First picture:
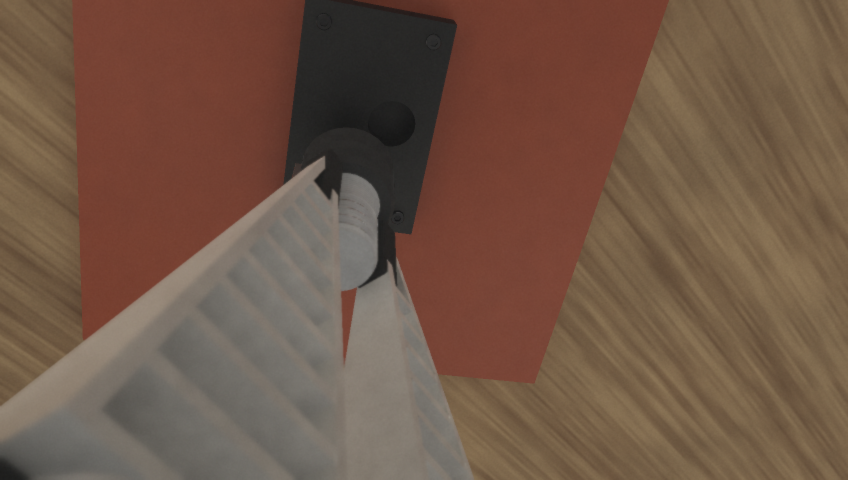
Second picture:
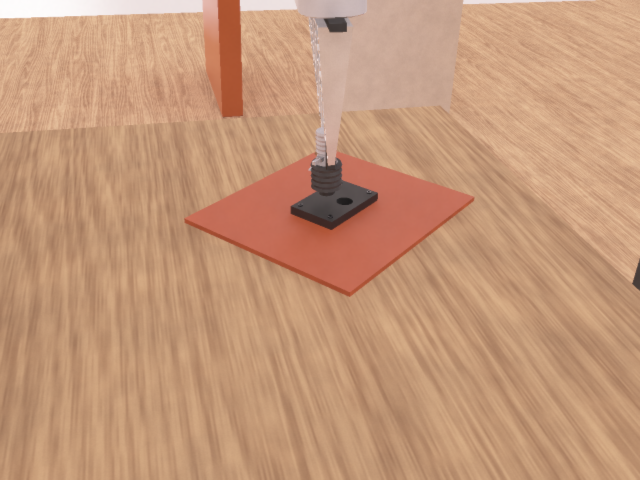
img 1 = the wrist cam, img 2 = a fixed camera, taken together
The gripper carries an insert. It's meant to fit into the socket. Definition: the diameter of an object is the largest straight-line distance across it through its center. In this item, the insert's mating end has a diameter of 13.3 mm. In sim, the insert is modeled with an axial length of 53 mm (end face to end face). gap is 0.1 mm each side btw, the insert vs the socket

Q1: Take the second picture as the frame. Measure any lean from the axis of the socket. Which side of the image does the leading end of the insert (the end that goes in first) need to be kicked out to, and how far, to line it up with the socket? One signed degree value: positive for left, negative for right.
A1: 2.4°

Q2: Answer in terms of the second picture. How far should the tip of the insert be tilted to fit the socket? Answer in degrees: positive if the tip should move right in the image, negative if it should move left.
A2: -2.4°

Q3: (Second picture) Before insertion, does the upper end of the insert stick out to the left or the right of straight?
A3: left

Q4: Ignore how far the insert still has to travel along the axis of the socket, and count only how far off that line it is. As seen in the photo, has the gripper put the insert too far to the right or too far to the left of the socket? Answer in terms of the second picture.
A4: It has put it too far to the left.

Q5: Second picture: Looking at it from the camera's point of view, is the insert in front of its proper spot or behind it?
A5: front
